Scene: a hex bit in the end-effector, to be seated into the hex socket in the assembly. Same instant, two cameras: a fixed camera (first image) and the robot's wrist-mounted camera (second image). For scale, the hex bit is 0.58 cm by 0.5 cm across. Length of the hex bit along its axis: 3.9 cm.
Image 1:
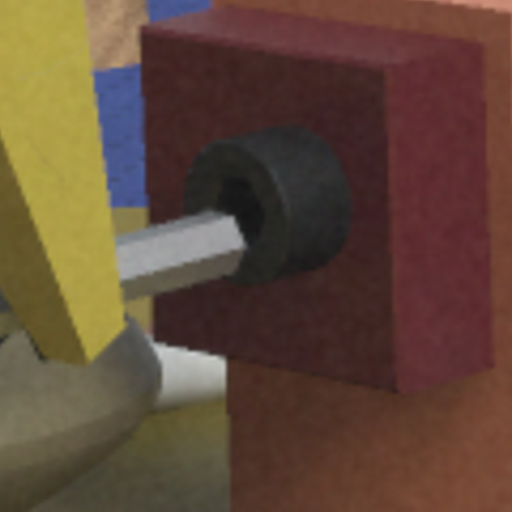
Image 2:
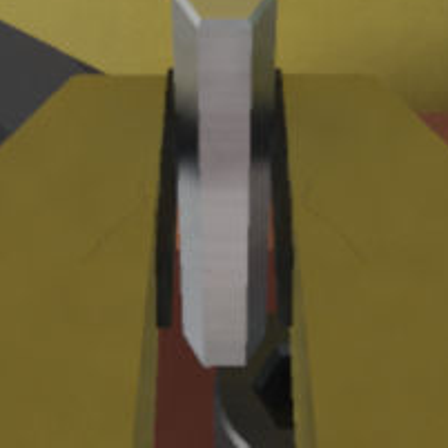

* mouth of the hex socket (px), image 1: (234, 213)
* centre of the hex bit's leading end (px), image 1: (224, 241)
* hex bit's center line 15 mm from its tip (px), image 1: (100, 274)
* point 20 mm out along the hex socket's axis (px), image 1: (70, 256)
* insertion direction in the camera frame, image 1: [0.71, -0.15, 0.69]
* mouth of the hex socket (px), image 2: (303, 385)
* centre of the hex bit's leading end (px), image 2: (224, 335)
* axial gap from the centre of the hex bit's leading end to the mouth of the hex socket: 7.2 mm
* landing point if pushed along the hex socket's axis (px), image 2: (224, 382)
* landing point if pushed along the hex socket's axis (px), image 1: (282, 226)
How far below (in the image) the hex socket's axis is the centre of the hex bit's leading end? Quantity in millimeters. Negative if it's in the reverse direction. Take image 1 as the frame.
2.1
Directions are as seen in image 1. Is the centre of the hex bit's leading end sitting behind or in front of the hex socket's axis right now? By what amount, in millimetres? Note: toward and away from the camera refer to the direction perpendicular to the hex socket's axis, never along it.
5.5 mm in front
